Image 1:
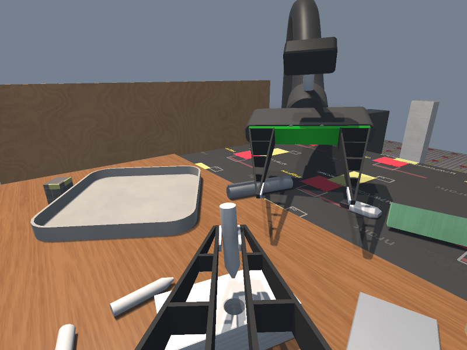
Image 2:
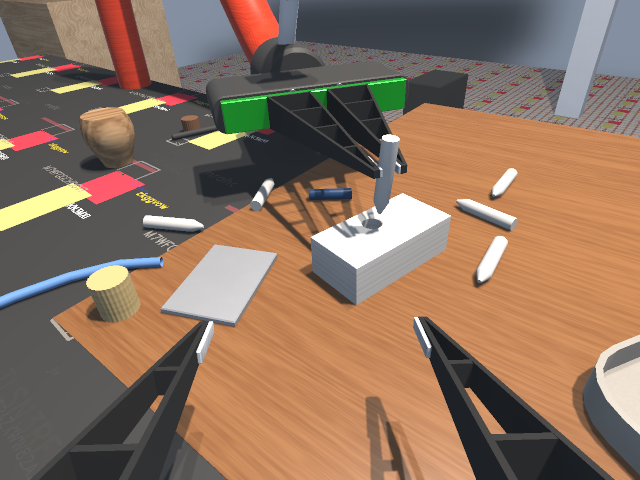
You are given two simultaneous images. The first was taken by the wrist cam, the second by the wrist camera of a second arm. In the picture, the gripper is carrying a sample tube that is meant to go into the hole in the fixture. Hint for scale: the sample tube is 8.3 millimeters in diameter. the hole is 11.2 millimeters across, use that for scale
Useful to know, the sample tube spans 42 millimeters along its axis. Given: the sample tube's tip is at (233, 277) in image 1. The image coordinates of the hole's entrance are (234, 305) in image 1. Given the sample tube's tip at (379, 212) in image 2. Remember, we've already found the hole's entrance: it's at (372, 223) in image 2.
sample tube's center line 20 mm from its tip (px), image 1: (230, 244)
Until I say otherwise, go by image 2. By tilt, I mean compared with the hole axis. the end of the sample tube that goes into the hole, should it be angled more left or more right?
right
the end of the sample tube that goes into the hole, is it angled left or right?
left
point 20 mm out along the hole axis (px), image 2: (373, 191)
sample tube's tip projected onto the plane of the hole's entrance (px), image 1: (233, 293)
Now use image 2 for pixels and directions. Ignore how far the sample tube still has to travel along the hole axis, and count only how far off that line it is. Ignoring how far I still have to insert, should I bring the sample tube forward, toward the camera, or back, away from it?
I should bring it back.
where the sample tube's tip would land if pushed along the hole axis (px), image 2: (378, 230)
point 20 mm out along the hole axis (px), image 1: (234, 275)
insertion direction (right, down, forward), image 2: [0.04, 0.82, 0.57]
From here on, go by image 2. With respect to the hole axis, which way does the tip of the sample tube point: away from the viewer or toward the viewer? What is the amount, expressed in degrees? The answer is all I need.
3 degrees away
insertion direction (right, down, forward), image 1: [0.01, 0.94, 0.34]
